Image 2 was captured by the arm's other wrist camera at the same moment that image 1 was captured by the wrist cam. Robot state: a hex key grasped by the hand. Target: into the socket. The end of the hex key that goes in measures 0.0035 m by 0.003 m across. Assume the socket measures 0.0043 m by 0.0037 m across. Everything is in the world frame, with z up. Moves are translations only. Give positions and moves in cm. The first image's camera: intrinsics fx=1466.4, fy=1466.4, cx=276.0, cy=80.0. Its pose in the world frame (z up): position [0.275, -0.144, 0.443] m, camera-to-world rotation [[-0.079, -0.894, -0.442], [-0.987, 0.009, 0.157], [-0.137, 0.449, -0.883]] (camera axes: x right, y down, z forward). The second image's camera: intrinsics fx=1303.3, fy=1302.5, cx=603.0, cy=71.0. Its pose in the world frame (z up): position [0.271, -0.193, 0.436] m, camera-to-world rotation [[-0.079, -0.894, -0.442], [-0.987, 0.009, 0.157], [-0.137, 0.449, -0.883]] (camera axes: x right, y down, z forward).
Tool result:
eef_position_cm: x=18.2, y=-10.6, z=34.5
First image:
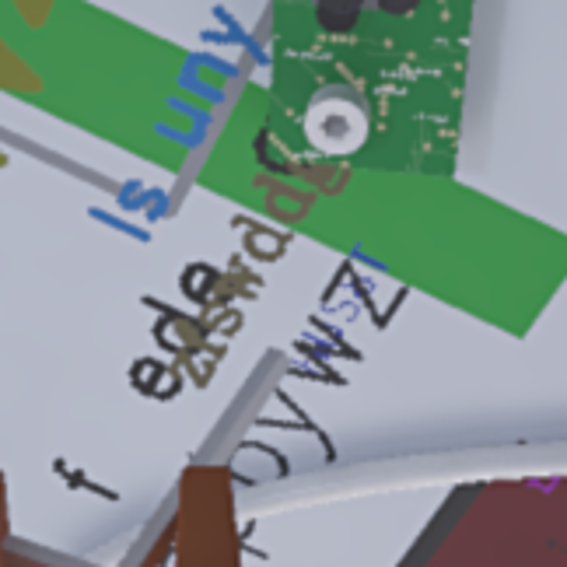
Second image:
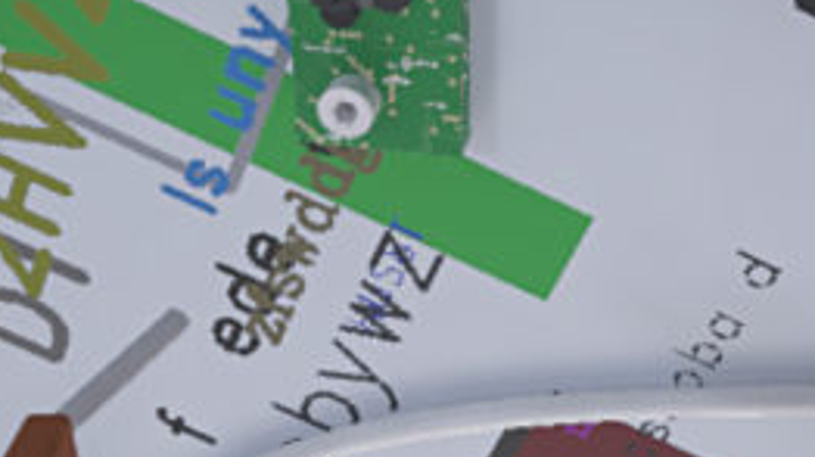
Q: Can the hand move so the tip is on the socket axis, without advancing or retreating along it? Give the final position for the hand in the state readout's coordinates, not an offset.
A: x=17.7, y=-10.6, z=34.5
